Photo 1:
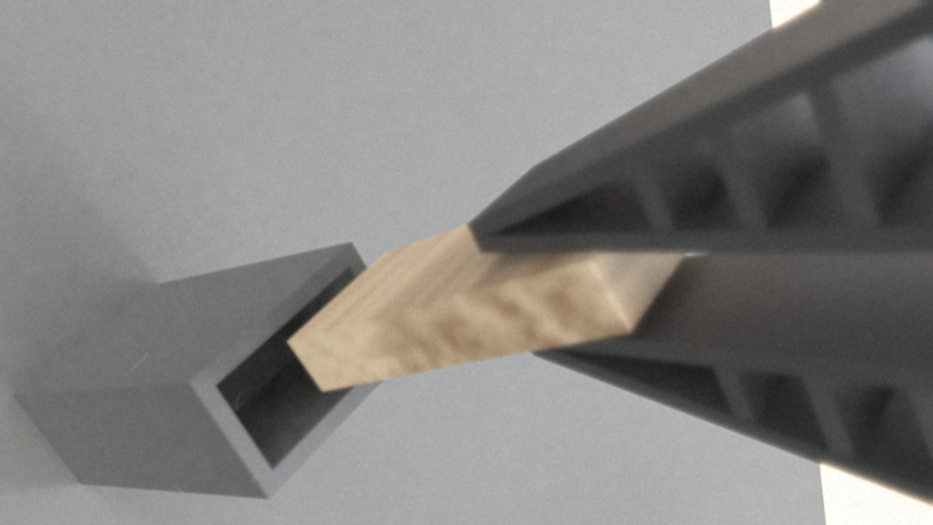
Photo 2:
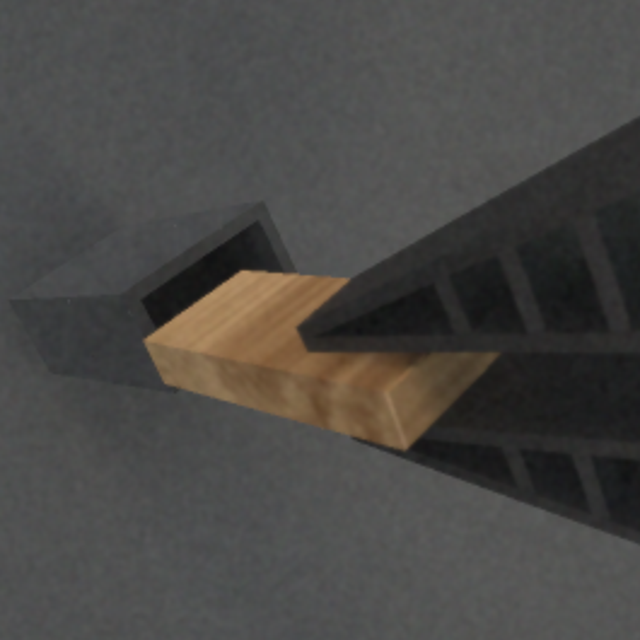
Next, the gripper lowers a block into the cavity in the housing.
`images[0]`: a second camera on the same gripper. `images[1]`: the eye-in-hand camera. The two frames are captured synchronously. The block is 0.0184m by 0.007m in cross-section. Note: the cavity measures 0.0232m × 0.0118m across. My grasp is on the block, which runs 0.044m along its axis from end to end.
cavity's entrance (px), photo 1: (312, 363)
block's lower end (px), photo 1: (354, 318)
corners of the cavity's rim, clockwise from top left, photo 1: (214, 385), (349, 266), (395, 344), (272, 470)
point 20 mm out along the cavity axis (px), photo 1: (432, 353)
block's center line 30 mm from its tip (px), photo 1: (540, 267)
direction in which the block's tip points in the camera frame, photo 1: [-0.67, 0.20, 0.71]
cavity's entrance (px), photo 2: (220, 292)
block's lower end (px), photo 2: (203, 325)
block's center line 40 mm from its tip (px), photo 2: (424, 362)
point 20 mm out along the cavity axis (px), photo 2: (308, 289)
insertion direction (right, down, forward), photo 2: [-0.62, -0.05, 0.78]
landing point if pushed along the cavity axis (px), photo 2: (193, 325)
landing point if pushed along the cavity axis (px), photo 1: (340, 320)

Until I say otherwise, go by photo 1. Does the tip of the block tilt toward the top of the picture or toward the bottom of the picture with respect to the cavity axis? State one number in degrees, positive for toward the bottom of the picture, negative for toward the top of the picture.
5

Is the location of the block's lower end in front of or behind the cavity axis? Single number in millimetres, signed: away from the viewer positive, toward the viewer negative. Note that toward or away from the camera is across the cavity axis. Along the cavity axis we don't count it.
4.6

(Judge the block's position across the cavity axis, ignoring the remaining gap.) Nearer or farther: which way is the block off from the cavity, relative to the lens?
Farther

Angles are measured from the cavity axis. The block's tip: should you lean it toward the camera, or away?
toward

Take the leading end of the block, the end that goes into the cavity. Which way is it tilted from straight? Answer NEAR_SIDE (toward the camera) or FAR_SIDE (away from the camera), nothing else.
FAR_SIDE
